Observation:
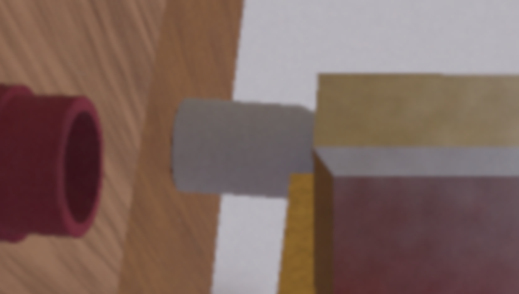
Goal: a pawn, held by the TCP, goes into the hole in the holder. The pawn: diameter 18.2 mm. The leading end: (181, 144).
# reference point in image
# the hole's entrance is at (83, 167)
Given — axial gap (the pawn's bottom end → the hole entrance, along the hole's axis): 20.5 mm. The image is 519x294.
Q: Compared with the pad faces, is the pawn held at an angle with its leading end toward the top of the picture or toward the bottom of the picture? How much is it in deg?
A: 2 degrees up
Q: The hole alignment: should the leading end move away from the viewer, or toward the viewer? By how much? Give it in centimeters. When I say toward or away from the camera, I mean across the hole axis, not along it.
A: 0.16 cm away
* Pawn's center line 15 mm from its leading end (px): (256, 149)
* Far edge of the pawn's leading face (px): (190, 145)
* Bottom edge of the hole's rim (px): (81, 223)
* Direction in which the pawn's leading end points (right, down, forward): [-1.00, -0.07, 0.06]
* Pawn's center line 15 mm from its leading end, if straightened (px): (257, 147)
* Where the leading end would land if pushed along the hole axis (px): (81, 140)
